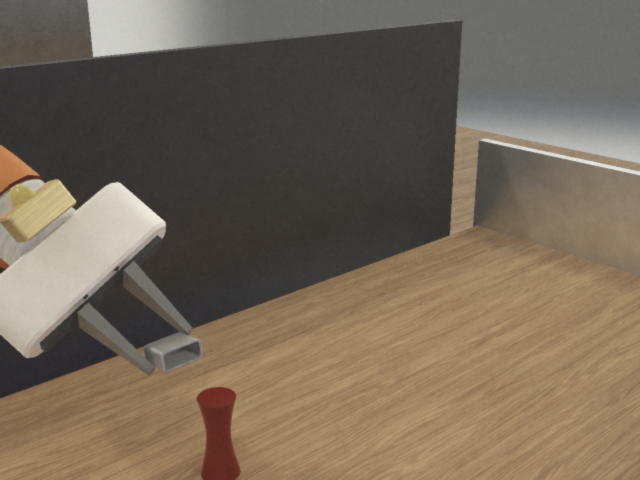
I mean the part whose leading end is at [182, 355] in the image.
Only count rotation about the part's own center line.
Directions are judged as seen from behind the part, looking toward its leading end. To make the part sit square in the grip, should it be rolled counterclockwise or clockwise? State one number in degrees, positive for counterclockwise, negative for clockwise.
-26.5

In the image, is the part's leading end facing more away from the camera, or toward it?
toward

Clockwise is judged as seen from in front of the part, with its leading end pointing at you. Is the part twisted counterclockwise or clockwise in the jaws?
clockwise

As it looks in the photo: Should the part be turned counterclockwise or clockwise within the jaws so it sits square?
counterclockwise

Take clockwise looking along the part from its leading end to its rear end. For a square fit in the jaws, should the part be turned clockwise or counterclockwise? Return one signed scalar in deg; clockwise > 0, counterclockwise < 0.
-26.5
